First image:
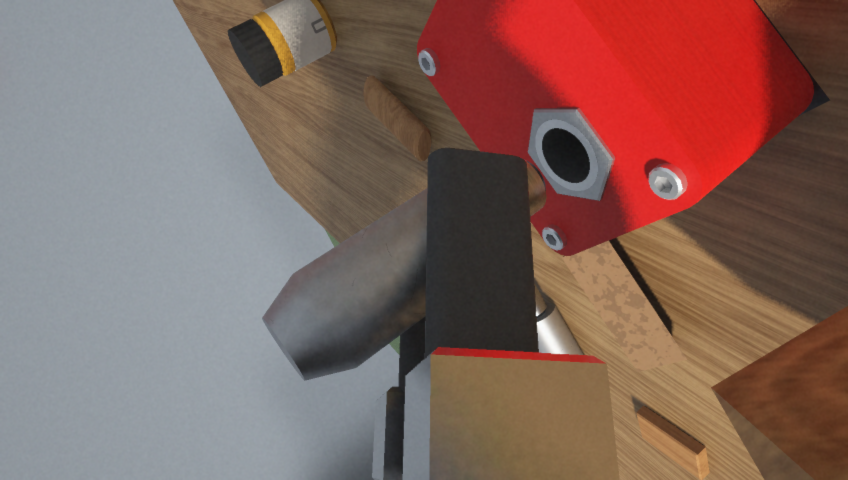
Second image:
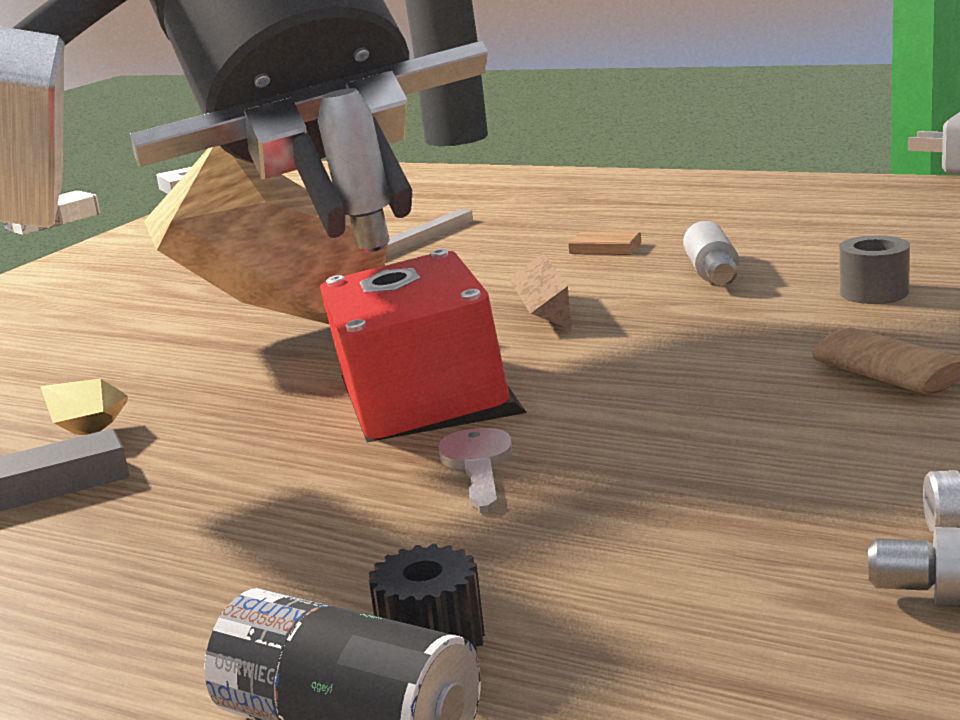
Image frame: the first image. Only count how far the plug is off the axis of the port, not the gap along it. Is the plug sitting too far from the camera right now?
No
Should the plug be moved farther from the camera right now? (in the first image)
Yes
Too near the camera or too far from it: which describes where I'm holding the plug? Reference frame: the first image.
Too near the camera.
